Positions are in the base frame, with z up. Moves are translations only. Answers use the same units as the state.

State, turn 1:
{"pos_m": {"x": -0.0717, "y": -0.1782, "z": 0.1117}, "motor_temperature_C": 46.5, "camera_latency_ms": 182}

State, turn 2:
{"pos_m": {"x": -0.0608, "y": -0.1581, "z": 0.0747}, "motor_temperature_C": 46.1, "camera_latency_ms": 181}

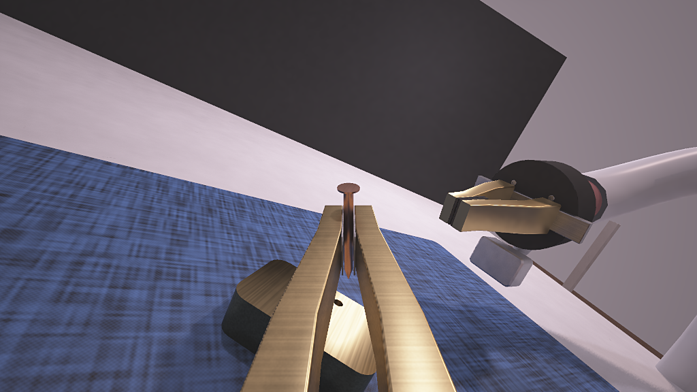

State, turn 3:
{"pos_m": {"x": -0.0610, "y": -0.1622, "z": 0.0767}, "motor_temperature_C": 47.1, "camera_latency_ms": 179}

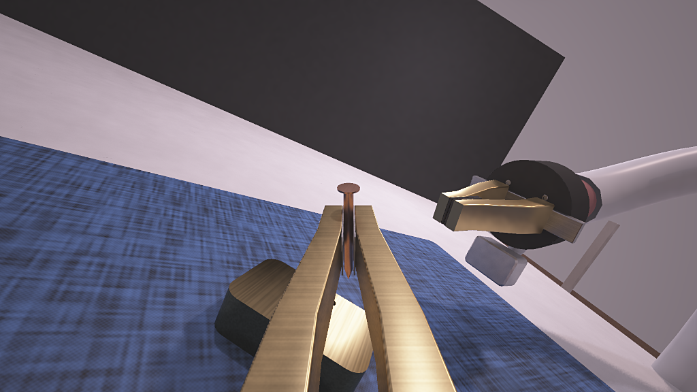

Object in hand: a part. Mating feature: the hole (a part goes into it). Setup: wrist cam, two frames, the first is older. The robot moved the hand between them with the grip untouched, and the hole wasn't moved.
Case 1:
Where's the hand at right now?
{"x": -0.0610, "y": -0.1622, "z": 0.0767}
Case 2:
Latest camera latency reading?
179 ms
